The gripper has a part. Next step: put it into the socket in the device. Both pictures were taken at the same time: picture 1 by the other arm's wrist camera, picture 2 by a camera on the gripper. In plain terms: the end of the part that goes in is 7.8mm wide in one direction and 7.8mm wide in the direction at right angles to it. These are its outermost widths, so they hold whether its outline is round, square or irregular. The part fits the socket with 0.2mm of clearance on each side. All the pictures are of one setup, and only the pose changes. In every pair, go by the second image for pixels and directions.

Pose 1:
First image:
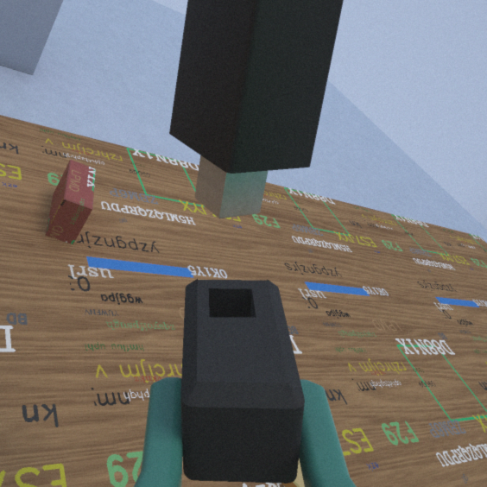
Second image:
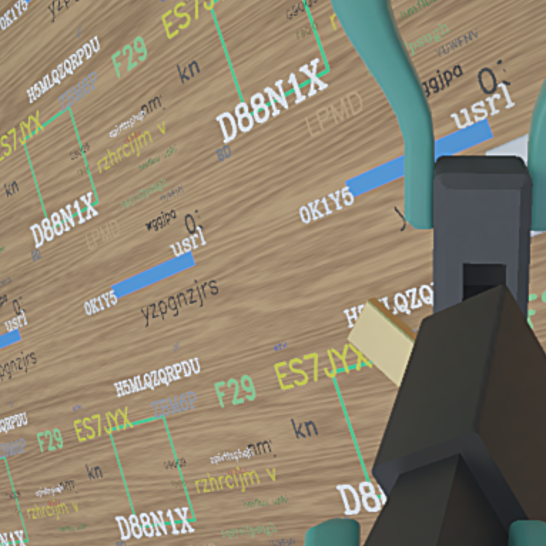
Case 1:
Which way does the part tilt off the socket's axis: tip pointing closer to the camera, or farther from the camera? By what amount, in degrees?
closer, 2°
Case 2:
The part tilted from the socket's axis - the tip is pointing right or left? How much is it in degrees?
right, 9°

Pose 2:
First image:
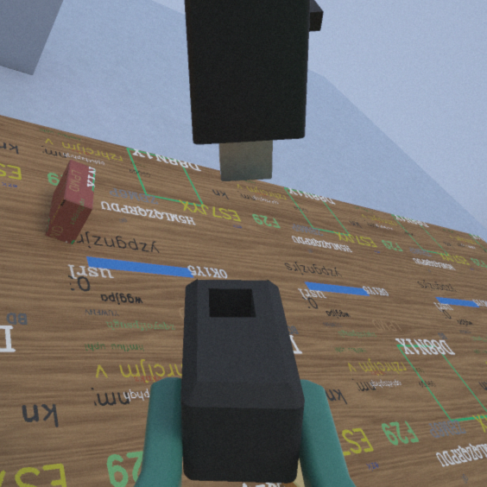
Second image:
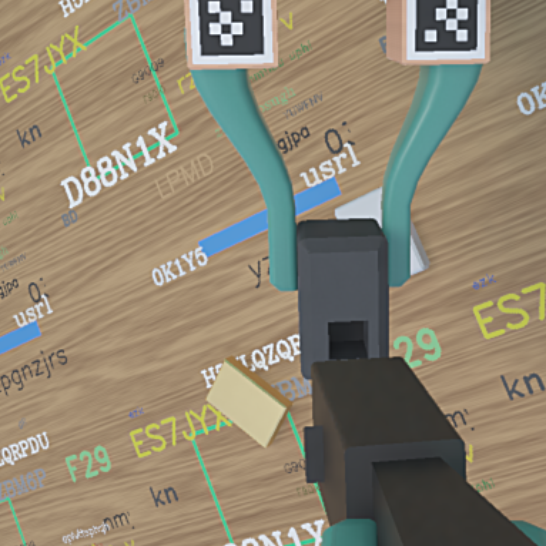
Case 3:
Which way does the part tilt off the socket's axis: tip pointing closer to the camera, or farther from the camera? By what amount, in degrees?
farther, 9°
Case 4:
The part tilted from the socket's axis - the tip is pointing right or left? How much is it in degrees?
left, 5°
